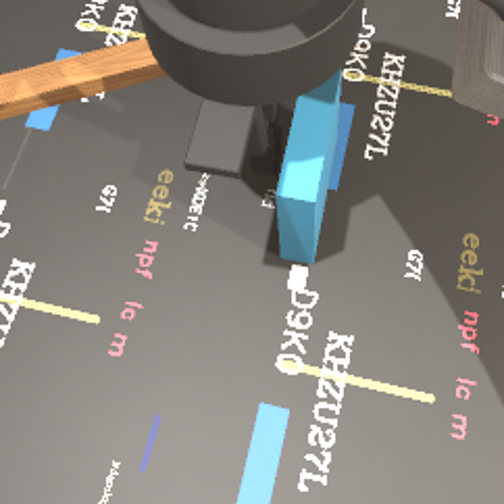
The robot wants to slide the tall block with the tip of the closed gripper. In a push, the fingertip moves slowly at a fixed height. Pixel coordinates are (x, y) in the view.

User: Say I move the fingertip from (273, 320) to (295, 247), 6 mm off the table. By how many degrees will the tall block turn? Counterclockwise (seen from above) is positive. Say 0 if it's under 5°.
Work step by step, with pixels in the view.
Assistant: In the view, it goes mostly up.
The center of mass is at (310, 164). Projected to the push's height, it's at (309, 192).
The push's line passes through the center of mass.
Pushing up, through the center of mass, slides it with almost no turn.
Answer: 0
